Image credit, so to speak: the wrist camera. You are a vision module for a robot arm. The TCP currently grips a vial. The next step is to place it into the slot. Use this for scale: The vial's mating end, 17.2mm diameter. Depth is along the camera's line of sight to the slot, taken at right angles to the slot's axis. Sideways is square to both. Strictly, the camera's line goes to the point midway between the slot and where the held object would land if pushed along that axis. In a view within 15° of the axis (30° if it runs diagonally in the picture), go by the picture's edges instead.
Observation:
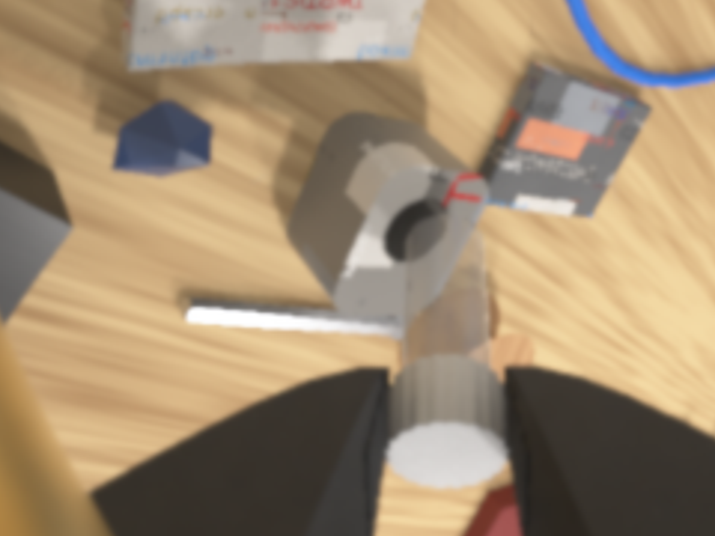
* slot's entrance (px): x=416, y=231
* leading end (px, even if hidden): x=445, y=241
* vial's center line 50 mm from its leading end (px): x=446, y=422
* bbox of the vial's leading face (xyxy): [411, 214, 479, 266]
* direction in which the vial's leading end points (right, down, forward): [-0.01, -0.75, 0.66]
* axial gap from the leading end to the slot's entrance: 6.3 mm
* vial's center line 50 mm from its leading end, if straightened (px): x=587, y=388
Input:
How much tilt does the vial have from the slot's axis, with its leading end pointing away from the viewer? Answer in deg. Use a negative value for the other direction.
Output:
19
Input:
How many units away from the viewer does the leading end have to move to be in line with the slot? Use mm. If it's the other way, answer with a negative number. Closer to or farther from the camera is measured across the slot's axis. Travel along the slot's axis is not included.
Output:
-2.2
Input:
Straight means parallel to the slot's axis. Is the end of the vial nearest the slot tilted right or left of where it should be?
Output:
right
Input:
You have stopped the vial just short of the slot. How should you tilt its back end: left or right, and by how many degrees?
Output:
Right, 27°
